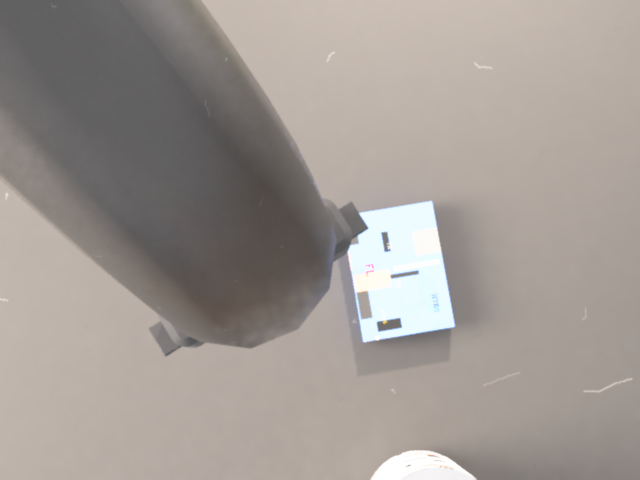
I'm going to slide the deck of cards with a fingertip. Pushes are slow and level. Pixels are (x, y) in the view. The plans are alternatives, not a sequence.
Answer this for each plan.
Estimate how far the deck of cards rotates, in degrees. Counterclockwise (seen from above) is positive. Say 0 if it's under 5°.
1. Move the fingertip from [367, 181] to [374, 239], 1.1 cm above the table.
11
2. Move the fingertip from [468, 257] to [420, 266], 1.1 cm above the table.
0
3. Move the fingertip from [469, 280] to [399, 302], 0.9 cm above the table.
-34
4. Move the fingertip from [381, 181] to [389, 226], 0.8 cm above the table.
0
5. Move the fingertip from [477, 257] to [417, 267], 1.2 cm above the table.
0
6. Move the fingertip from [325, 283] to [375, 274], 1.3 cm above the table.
0
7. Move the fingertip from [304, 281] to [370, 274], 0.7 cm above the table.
0
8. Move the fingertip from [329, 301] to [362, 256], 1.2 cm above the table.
-18
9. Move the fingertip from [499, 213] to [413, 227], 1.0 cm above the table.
18
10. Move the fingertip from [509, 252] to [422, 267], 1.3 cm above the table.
0
